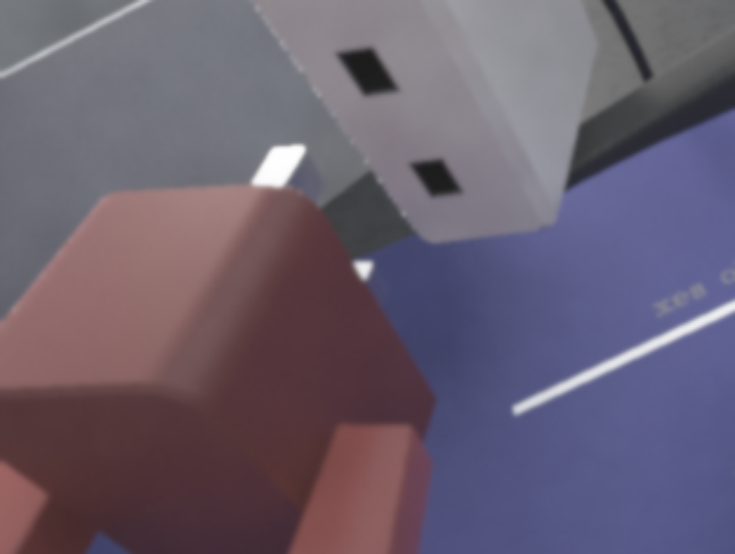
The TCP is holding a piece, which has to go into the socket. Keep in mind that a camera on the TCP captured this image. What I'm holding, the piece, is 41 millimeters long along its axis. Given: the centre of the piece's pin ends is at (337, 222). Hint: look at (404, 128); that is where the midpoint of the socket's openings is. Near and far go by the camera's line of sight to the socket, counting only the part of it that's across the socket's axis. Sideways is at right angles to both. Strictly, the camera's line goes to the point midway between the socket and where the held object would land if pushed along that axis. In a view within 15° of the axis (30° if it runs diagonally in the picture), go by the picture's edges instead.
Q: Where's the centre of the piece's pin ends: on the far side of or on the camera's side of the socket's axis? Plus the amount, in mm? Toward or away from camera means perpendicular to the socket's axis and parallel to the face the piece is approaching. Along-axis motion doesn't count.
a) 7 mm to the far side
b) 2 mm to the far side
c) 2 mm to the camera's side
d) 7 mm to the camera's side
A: b
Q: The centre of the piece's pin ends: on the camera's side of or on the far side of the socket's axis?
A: far side
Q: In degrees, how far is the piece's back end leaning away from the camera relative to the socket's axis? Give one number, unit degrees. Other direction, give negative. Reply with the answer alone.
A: -2
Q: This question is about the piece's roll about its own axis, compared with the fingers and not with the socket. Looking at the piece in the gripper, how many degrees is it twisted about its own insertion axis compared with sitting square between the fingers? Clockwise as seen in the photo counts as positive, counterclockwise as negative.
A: -5°
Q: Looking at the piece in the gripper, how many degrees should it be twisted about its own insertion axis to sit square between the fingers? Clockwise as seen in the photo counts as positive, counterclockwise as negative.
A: 5°
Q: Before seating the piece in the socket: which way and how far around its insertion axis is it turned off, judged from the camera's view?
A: clockwise 6°
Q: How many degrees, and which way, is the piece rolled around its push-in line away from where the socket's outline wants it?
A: 6° clockwise.
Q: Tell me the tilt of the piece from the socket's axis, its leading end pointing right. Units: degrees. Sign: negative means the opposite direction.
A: 1
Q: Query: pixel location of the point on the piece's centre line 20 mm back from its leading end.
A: (277, 342)
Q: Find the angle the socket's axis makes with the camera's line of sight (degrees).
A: 46
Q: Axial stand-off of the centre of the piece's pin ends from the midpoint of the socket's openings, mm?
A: 19 mm
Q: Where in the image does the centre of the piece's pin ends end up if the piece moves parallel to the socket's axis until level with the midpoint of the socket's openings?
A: (381, 130)
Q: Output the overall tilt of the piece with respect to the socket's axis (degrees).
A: 2
